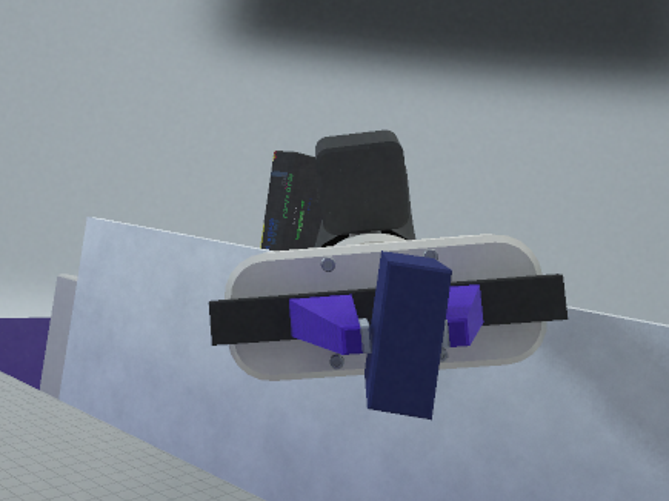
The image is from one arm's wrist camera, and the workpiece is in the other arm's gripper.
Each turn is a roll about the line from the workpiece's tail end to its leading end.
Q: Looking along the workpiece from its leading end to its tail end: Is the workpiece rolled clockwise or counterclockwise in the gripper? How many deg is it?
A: Clockwise, 13.0°

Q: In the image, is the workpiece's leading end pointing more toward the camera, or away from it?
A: Toward

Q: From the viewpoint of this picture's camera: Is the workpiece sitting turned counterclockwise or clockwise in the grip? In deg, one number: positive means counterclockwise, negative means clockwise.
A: -13.0

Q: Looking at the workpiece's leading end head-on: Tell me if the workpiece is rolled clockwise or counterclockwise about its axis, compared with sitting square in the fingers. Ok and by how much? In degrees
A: Clockwise, 13.0°
